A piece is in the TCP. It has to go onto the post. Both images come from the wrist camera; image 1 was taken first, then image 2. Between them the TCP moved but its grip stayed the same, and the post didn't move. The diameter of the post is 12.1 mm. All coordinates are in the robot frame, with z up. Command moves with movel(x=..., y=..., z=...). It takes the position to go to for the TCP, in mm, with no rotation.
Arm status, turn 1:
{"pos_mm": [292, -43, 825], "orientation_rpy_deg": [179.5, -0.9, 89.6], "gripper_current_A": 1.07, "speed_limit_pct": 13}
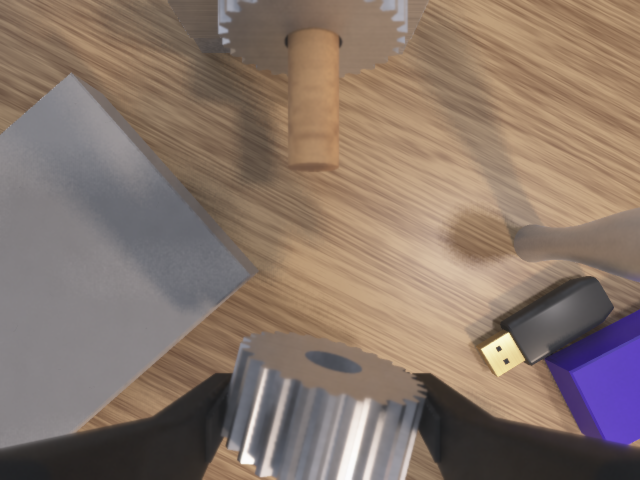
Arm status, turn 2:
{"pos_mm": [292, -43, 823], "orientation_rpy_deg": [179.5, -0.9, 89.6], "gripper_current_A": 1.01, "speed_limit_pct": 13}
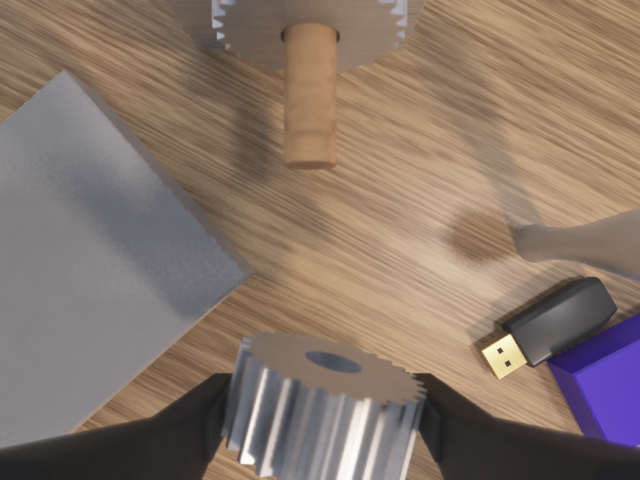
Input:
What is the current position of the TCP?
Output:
[292, -43, 823]
